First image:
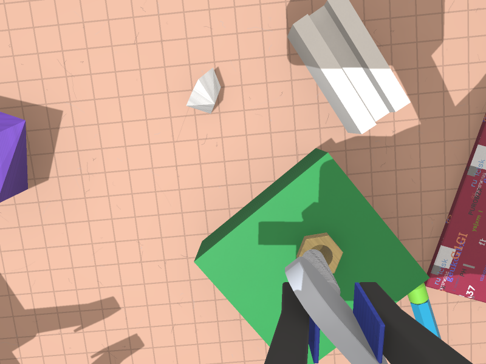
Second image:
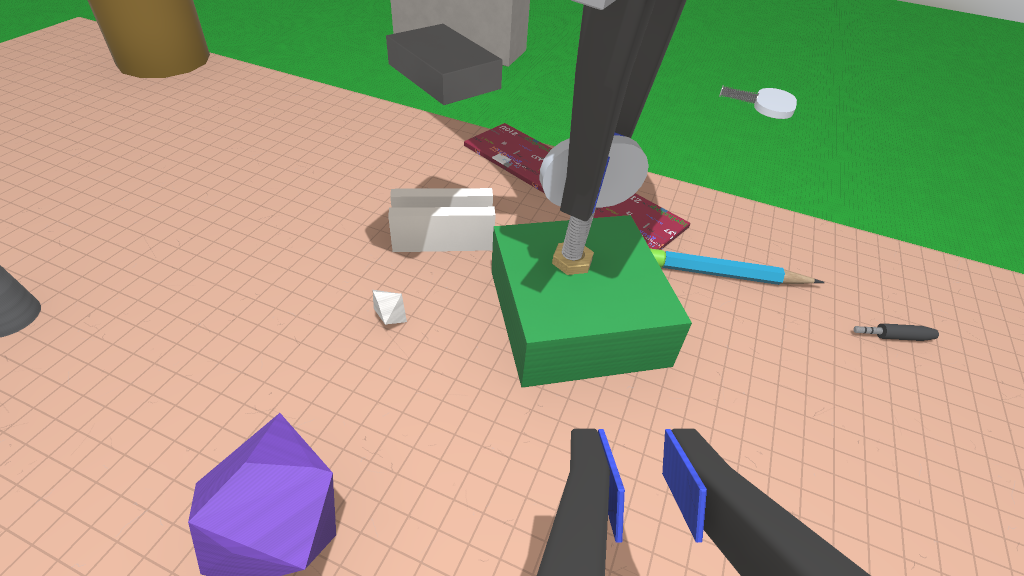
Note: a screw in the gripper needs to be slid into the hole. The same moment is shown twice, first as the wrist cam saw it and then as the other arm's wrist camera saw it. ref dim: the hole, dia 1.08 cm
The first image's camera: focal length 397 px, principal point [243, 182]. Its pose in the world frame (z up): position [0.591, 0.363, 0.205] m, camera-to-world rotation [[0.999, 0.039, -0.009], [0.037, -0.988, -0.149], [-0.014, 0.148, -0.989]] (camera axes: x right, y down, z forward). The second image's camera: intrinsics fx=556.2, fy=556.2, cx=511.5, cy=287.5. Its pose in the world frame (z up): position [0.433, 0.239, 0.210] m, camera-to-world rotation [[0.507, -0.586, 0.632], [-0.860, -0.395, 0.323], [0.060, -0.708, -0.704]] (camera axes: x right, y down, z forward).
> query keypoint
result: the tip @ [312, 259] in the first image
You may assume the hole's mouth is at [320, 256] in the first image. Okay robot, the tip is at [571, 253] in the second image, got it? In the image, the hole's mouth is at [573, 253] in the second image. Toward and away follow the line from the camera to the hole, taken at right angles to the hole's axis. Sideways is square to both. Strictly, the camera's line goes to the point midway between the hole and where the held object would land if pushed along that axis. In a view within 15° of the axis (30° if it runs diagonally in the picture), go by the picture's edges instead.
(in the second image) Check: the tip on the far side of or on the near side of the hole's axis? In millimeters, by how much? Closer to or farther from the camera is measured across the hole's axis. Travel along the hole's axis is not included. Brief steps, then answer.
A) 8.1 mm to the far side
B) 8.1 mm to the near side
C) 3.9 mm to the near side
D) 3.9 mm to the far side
The second image: tip at [571, 253], hole at [573, 253]
The first image: tip at [312, 259], hole at [320, 256]
Let g be the gap along the axis, d the offset away from the second image's camera, and s the offset to the right in the second image
s ≈ -1.0 mm
In the second image it looks -0.3 mm out along the axis: 0.76 g + 0.65 d = -0.3
In the first image it looks -3.6 mm across the axis (right is positive): 0.98 d - 0.2 s = -3.6
Solving: g = 2.9 mm, d = -3.9 mm
Answer: C
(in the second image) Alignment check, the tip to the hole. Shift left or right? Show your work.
Tip at [571, 253], hole at [573, 253]
Gap along the axis ≈ 2.9 mm
Pushed straight in, it lands at [570, 258]
Its miss has a component of 2.0 px left
Scale that way ≈ 2.12 px/mm
Offset = 2.0 / 2.12 = 0.9 mm
Answer: Right
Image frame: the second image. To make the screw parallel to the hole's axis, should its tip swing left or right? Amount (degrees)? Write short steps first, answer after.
Tip at [571, 253]
10 mm back along its center line: [576, 237]
If it were straight, that would be at [574, 237]
The difference has a component of 1.5 px right
At about 2.21 px/mm, that's 1.5 / 2.21 = 0.7 mm
Its tail end leans asin(0.7 / 10) = 4° that way, so its tip points left
Answer: Right, 4°
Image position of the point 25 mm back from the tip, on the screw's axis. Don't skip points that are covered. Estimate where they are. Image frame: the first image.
[323, 286]
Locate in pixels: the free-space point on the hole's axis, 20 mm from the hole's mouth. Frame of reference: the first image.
[329, 273]
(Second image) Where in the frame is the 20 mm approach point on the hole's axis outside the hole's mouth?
[579, 220]
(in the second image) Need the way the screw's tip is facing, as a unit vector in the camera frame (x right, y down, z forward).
[-0.13, 0.69, 0.71]
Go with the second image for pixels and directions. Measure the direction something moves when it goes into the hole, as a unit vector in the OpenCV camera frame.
[-0.06, 0.71, 0.70]
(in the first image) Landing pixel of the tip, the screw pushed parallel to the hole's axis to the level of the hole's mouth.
[311, 257]
